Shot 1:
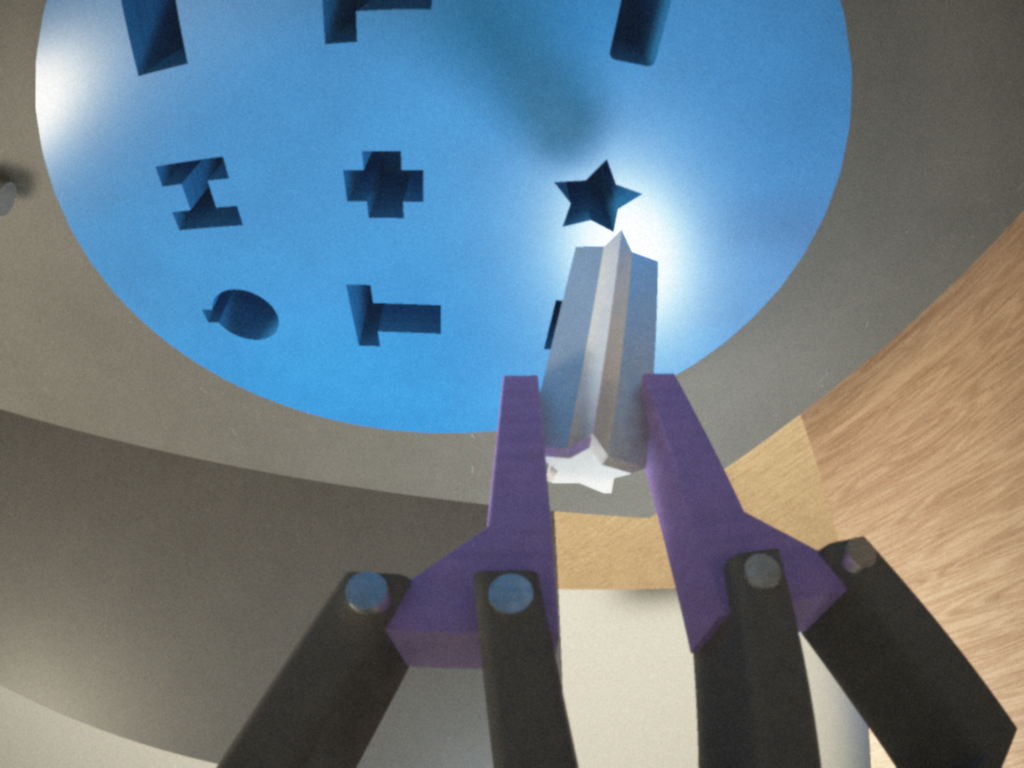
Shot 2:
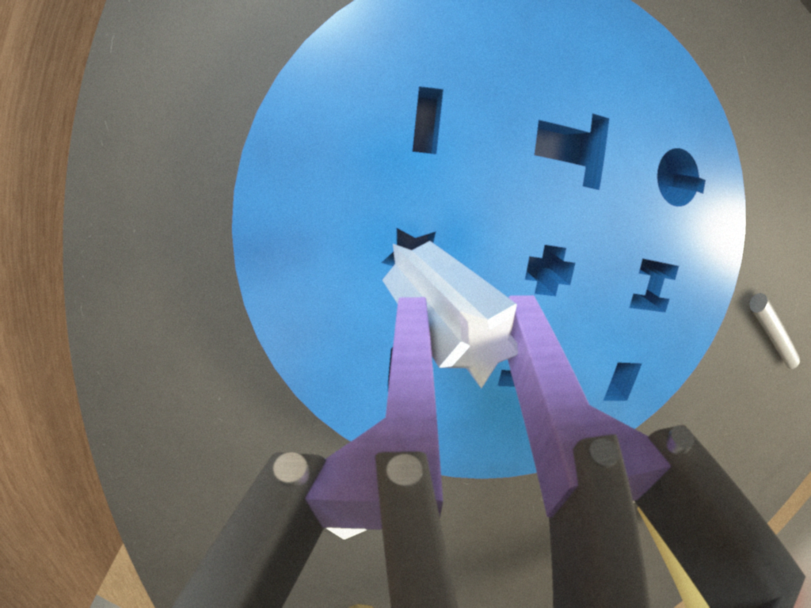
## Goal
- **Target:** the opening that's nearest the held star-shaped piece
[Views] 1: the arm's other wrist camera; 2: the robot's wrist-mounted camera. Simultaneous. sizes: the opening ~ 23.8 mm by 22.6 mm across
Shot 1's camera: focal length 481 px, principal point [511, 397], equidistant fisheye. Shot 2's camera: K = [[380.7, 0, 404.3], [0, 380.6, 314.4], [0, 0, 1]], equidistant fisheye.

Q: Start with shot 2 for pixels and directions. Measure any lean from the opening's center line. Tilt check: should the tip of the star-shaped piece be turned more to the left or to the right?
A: right
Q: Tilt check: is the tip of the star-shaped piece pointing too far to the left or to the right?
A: left
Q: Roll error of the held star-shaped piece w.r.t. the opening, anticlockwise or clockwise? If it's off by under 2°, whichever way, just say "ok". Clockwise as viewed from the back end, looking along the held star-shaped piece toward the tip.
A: anticlockwise
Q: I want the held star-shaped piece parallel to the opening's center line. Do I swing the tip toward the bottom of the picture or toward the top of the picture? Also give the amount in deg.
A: down, 1.2°
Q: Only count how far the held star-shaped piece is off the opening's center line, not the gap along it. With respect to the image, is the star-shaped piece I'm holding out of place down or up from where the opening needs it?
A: up
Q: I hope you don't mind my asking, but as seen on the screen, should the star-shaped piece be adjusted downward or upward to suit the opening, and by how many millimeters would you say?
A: Downward, 2.2 mm
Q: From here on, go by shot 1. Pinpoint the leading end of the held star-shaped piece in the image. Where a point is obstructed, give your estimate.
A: [615, 261]
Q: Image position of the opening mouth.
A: [596, 199]
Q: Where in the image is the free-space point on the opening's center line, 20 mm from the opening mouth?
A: [608, 246]
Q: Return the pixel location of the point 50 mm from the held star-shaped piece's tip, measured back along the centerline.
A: [587, 448]
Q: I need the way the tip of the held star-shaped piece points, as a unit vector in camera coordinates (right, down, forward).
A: [0.23, -0.79, 0.56]
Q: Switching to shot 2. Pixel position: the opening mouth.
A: [413, 255]
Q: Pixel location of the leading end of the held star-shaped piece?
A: [410, 266]
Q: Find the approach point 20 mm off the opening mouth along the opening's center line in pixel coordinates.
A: [415, 270]
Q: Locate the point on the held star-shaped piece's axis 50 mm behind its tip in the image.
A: [478, 338]
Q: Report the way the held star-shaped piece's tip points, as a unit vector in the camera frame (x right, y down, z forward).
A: [-0.26, -0.40, 0.88]
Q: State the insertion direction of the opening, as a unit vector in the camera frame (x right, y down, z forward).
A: [-0.01, -0.39, 0.92]
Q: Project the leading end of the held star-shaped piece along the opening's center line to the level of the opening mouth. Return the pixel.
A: [409, 250]
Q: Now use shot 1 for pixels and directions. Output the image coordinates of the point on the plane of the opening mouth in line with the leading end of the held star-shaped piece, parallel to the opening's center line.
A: [600, 206]
